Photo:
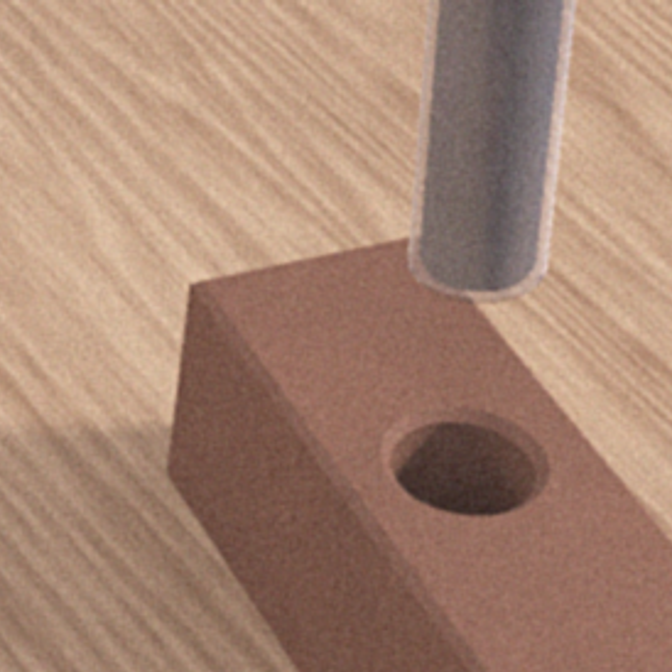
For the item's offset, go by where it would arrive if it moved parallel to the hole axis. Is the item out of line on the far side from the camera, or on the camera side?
On the far side from the camera, 3.1 mm.

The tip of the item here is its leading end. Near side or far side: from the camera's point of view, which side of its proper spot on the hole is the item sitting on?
Far side

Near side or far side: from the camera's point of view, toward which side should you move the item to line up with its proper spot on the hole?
Near side

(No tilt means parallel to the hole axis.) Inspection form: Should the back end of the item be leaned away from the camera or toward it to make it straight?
The back end should be leaned 6° toward the camera.

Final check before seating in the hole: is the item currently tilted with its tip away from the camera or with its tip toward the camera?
It is tilted with its tip 6° toward the camera.

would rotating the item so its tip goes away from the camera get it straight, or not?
yes

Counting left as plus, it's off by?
2.5 mm

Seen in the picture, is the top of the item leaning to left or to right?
left

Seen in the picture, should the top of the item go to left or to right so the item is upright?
right
